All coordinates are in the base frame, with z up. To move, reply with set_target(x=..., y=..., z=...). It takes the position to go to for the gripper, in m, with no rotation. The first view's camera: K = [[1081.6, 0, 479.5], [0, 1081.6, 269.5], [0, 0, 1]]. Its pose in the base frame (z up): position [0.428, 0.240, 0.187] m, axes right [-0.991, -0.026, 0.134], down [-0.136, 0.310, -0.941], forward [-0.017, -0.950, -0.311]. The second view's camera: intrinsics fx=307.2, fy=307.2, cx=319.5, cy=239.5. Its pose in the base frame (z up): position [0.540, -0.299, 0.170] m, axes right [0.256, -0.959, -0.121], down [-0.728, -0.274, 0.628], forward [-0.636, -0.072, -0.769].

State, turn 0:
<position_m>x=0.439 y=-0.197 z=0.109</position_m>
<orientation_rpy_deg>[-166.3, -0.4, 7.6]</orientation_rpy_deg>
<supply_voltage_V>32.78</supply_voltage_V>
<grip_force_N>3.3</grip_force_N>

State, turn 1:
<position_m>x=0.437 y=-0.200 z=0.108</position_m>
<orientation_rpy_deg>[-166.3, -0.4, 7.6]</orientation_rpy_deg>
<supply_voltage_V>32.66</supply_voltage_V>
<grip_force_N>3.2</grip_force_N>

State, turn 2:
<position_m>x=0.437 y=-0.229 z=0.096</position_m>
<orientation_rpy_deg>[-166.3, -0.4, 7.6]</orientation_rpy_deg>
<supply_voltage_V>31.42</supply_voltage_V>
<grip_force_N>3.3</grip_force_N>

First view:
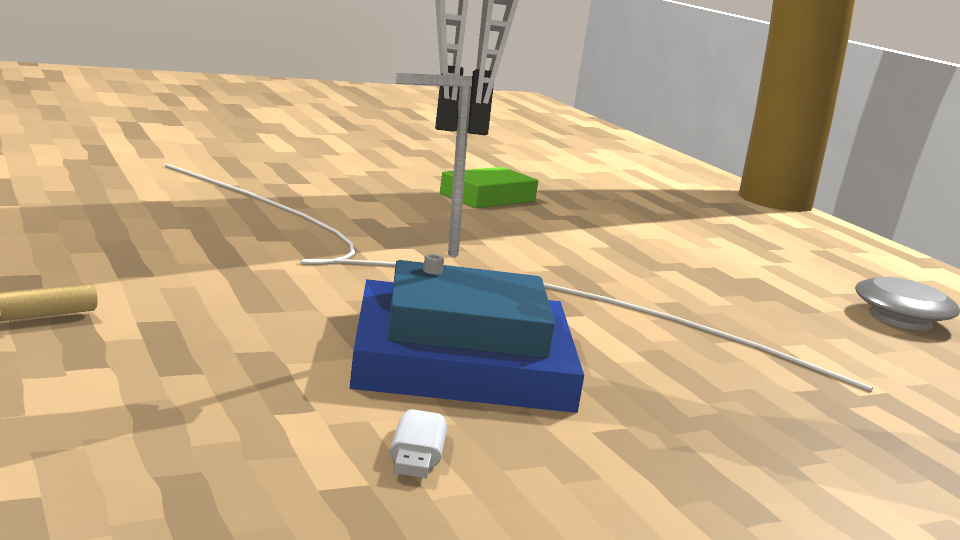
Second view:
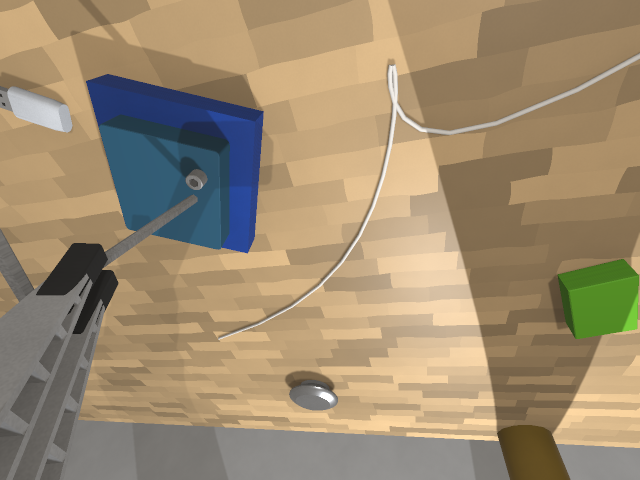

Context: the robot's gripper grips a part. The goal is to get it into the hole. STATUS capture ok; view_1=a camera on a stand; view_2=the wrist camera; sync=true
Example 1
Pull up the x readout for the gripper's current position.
0.437 m
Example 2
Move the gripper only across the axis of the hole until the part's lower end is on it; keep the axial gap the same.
set_target(x=0.445, y=-0.228, z=0.096)
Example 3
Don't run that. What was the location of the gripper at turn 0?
x=0.439 y=-0.197 z=0.109
